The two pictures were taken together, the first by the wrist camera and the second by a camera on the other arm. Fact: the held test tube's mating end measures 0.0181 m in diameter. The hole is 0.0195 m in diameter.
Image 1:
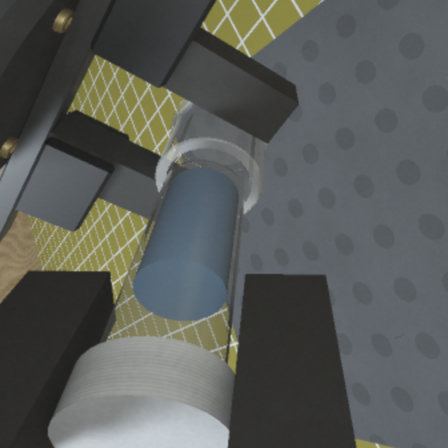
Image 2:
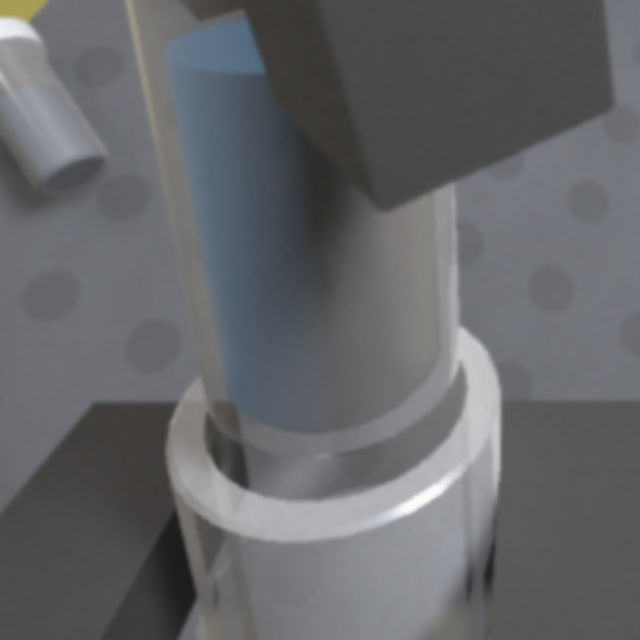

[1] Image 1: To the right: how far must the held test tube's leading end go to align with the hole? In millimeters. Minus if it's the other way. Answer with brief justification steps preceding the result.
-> Tip at x=204, y=190, hole at x=208, y=183
Gap along the axis ≈ 2.5 mm
Pushed straight in, it lands at x=206, y=183
Its miss has a component of 2.4 px to the left
Scale that way ≈ 4.43 px/mm
Offset = 2.4 / 4.43 = 0.5 mm
So: 0.5
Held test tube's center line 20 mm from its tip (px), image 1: x=186, y=264
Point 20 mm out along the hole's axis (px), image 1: x=192, y=253
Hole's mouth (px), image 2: x=341, y=393
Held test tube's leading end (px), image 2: x=339, y=371
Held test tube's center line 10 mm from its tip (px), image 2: x=326, y=255
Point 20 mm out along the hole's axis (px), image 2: x=314, y=154
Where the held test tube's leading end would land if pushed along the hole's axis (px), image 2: x=342, y=398
